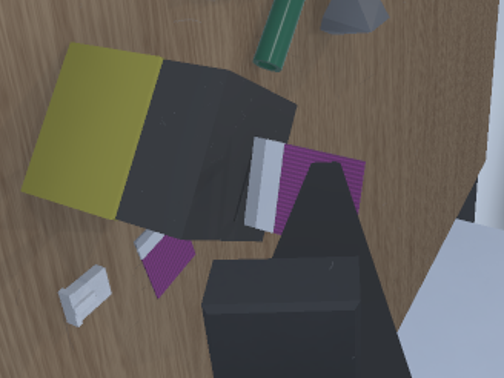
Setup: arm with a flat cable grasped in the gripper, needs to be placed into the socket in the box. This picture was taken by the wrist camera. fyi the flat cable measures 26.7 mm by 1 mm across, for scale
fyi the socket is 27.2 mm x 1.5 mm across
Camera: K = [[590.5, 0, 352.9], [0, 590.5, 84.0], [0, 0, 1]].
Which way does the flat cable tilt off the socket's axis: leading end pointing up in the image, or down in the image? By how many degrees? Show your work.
Leading end at [250, 180]
30 mm back along its center line: [342, 204]
If it were straight, that would be at [341, 203]
The difference has a component of 0.6 px down in the image
At about 3.68 px/mm, that's 0.6 / 3.68 = 0.2 mm
Its rear end leans asin(0.2 / 30) = 0° that way
Answer: 0°
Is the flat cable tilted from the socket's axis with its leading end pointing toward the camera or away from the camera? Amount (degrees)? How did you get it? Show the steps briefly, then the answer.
If it were straight, the flat cable would be seen about 59° from end-on
It's seen about 61° from end-on
Its rear end leans 61 - 59 = 2° away from the camera, so its leading end points toward the camera
Answer: 2° toward
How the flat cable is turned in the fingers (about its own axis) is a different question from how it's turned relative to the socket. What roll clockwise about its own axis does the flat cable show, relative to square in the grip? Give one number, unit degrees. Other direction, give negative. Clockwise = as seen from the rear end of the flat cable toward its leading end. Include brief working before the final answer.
Across its leading end, its midline runs from [244, 223] to [255, 137]
Square in the fingers, that would run from [254, 216] to [245, 142]
So it's rolled about 22° clockwise
Answer: +22
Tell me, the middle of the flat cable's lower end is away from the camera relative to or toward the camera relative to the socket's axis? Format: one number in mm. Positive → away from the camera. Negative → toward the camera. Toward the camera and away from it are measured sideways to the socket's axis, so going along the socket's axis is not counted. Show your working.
Leading end at [250, 180], socket at [246, 178]
Gap along the axis ≈ 7.8 mm
Pushed straight in, it lands at [228, 175]
Its miss has a component of 18.2 px toward the camera
Scale that way ≈ 1.73 px/mm
Offset = 18.2 / 1.73 = 10.5 mm
Answer: -10.5
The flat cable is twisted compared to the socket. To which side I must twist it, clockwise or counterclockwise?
Clockwise
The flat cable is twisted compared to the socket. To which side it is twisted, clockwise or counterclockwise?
Counterclockwise
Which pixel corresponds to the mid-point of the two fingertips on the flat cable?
[327, 196]
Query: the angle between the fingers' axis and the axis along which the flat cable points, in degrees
65
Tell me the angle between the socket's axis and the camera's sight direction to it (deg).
59
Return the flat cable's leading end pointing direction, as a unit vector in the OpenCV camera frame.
[-0.92, -0.16, 0.37]
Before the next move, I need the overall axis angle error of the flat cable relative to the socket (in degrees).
2
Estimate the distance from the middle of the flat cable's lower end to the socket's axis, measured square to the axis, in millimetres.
10.5
